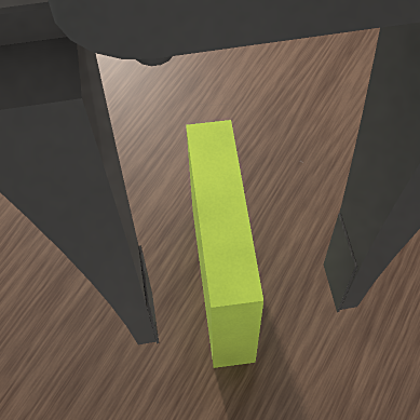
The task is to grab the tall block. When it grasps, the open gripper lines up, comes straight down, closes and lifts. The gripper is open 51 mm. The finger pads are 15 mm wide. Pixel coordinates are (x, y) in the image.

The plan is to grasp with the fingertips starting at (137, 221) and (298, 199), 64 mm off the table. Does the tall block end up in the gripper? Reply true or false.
false
